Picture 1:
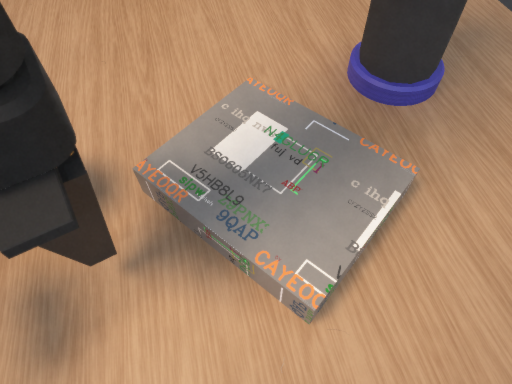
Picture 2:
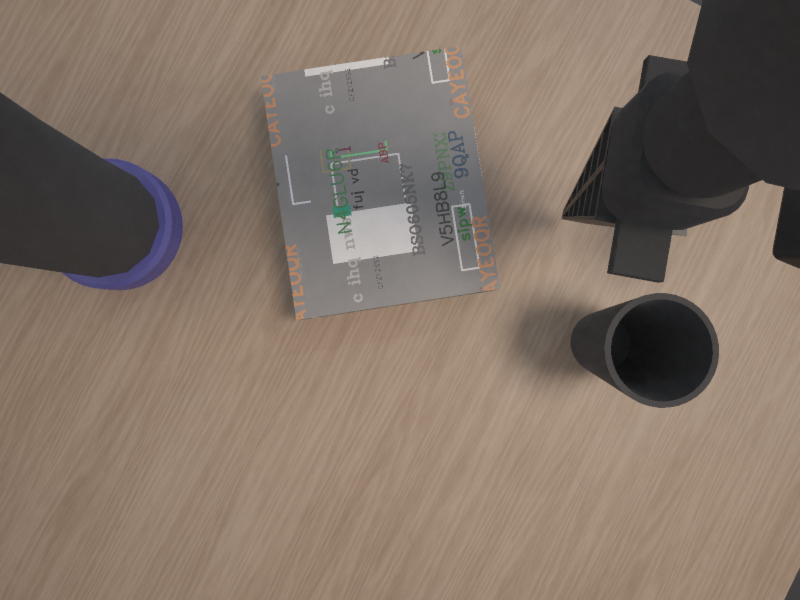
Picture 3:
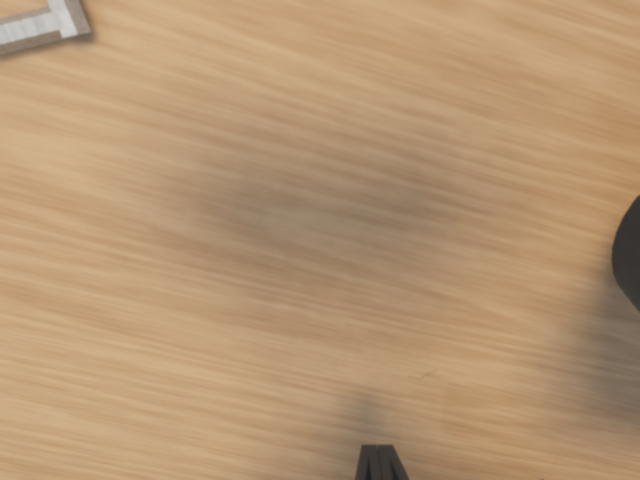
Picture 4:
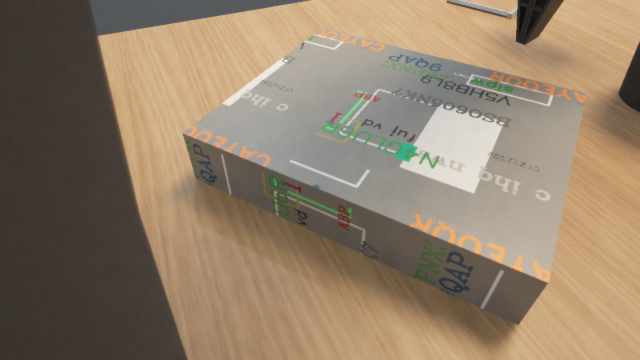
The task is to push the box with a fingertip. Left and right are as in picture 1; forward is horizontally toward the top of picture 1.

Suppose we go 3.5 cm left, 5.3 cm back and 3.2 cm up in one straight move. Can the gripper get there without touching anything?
Yes
